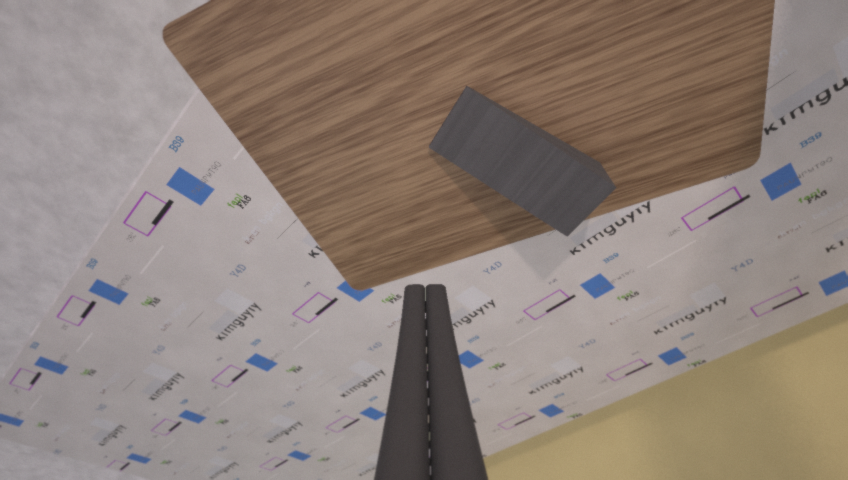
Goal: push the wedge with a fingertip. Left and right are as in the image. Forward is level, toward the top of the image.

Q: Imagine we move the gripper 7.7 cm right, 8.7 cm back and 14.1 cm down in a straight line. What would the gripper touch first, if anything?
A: Nothing
